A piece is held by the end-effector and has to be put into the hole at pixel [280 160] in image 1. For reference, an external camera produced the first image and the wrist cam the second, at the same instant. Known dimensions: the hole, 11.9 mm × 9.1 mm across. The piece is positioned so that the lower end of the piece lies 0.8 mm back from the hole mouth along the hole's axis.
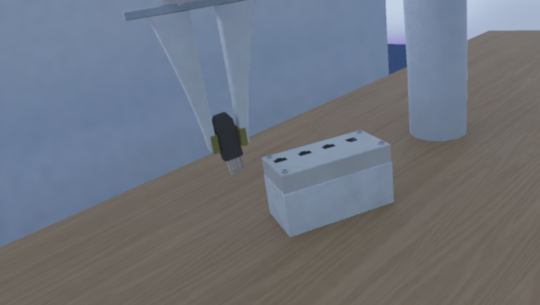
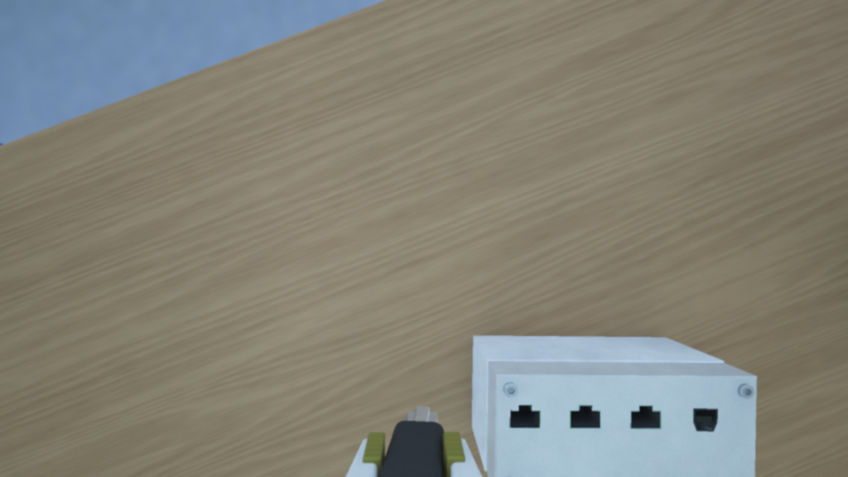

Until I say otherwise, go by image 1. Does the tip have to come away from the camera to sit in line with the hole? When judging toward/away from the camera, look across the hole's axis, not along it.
yes
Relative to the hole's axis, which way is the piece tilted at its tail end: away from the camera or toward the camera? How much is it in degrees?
toward, 1.1 degrees
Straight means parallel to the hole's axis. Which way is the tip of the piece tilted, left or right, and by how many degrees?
Right, 5.9 degrees
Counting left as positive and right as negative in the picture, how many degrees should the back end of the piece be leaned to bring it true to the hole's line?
-5.9°
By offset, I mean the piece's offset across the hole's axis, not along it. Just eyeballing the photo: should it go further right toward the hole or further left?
It should go further right.
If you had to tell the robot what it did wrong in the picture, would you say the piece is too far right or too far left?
I'd say it's too far left.
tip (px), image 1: (237, 171)
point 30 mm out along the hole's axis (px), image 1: (275, 128)
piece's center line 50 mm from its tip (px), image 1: (220, 118)
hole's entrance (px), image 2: (524, 419)
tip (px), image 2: (422, 420)
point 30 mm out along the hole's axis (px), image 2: (551, 463)
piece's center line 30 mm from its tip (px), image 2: (414, 463)
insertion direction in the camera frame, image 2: [-0.02, -0.01, 1.00]
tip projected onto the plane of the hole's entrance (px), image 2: (422, 419)
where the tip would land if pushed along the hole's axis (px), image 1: (237, 172)
